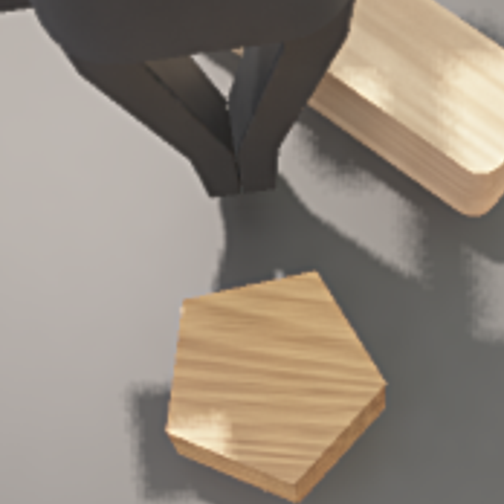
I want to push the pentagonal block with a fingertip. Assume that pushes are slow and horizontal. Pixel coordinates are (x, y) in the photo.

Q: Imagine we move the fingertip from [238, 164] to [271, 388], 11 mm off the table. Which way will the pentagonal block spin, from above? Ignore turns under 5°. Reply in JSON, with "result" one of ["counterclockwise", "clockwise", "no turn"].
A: {"result": "no turn"}
